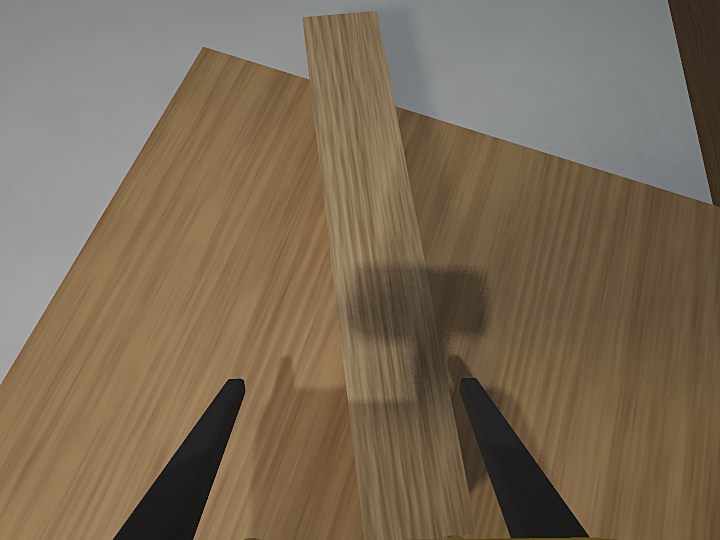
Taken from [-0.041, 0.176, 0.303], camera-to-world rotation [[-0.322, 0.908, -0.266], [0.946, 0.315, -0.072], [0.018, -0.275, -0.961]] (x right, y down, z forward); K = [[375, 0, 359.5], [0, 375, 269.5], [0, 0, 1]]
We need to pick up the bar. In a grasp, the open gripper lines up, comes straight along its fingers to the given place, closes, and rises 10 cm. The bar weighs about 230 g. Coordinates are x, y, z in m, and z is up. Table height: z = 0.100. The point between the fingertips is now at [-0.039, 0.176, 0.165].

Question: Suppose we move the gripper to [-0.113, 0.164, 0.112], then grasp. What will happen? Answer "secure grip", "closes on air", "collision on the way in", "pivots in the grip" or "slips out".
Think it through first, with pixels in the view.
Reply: Open fingertips: [306, 241] and [445, 241]
Their height above the table: 0.012 m
Way in: clear.
The fingers overlap it by 0.029 m from their tips.
Width at the pads: 0.047 m
Once gripped, the pads press on it about 5° from head-on.
Weight: about 230 g
Center of mass: [371, 237]
The pads can hold that.
Answer: secure grip
